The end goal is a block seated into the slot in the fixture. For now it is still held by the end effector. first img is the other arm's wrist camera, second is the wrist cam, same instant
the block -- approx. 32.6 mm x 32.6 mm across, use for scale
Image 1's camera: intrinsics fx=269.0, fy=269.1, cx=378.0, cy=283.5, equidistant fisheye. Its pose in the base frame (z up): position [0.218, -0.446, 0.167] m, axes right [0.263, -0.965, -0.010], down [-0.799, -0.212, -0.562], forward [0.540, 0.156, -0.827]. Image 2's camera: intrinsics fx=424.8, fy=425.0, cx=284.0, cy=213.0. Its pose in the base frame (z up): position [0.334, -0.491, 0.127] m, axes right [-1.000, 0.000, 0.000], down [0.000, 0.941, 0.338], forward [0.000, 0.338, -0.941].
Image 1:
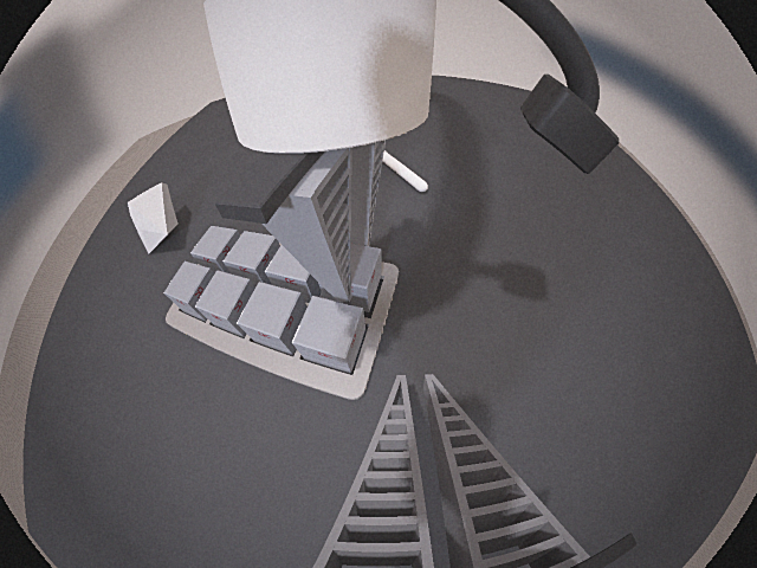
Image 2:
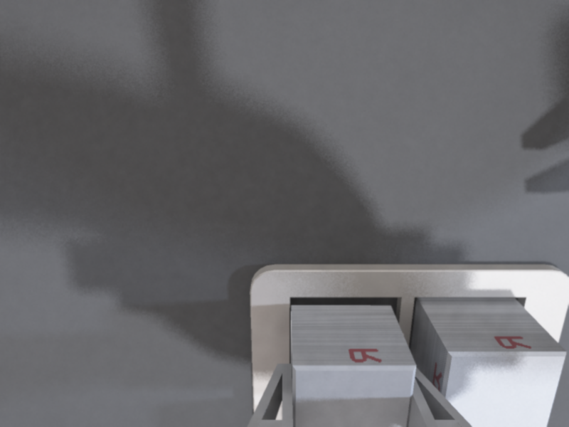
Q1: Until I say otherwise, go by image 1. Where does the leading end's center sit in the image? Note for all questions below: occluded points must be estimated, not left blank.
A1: (353, 288)
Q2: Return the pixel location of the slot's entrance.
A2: (353, 290)
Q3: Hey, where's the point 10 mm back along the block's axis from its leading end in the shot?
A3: (352, 280)
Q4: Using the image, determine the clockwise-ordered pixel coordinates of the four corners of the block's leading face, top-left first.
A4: (341, 268), (379, 276), (368, 311), (326, 301)
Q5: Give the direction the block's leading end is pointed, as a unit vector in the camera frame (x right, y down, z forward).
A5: [0.01, 0.57, 0.82]
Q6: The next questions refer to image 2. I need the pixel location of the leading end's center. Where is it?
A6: (338, 345)
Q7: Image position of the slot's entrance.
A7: (343, 343)
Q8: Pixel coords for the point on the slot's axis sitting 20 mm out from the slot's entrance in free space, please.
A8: (351, 386)
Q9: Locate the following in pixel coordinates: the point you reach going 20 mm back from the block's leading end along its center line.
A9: (346, 387)
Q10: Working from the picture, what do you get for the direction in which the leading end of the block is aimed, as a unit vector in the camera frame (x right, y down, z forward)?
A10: [0.00, -0.34, 0.94]
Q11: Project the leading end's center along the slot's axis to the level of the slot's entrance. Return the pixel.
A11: (338, 344)
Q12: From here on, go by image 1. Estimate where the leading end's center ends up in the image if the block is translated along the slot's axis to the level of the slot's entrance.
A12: (353, 288)
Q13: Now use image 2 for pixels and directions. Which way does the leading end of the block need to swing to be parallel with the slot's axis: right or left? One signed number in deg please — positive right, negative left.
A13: 0
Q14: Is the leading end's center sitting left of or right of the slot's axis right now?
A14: Left
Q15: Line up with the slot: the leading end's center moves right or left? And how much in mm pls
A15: 2 mm right
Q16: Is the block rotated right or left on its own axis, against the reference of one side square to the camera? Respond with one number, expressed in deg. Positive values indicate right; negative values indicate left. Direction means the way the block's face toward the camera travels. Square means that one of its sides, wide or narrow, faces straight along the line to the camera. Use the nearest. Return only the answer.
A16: 11
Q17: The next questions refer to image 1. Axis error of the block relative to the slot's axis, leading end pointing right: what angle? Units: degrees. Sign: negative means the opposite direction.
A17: 0
